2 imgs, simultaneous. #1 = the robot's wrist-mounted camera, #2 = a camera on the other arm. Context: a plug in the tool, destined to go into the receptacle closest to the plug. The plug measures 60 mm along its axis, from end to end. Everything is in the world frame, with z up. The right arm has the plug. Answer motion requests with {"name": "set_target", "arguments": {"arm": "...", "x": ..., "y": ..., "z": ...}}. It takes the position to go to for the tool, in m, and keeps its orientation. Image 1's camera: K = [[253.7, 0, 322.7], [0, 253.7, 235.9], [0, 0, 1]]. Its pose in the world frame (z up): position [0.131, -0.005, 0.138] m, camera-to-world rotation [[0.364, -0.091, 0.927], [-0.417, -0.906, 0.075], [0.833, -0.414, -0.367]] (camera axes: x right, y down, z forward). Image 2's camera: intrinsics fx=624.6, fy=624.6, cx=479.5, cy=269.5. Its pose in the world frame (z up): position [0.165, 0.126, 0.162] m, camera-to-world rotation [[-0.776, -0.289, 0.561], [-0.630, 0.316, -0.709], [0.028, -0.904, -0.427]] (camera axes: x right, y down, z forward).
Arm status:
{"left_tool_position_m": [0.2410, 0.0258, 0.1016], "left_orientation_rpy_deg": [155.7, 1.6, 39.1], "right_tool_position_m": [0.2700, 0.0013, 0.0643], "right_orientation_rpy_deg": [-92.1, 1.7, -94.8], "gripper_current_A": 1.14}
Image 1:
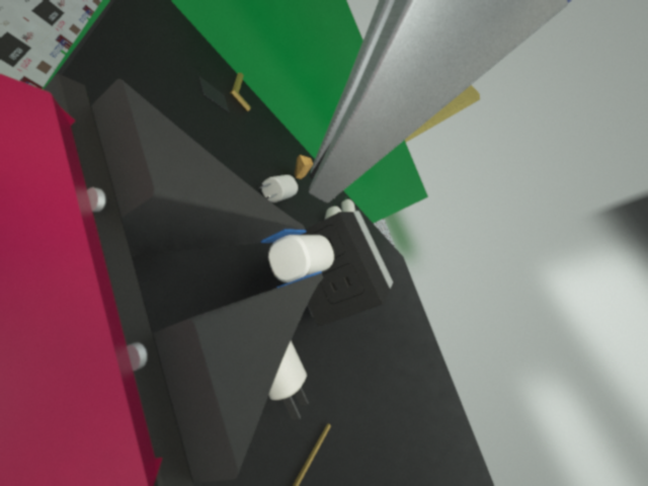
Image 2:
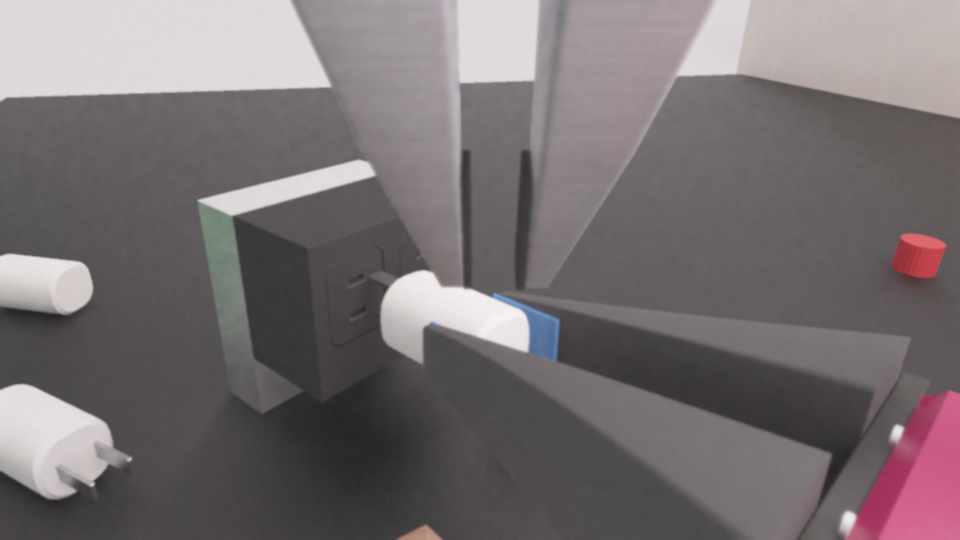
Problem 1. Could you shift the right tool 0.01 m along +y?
{"name": "set_target", "arguments": {"arm": "right", "x": 0.2700, "y": 0.0113, "z": 0.0643}}
